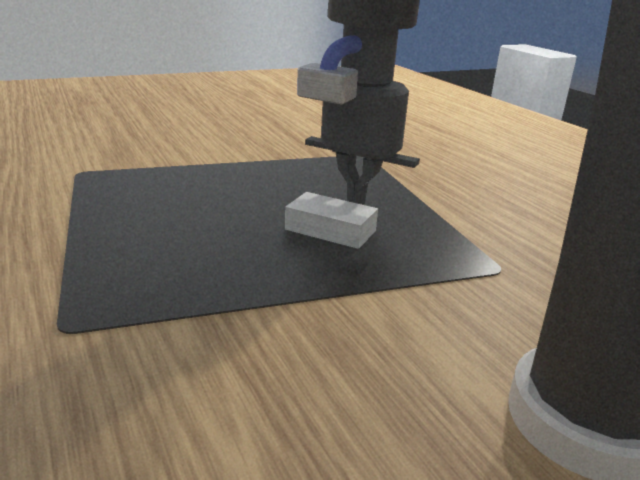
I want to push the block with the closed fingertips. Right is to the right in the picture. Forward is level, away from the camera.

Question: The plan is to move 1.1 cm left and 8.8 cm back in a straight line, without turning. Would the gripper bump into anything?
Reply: Yes
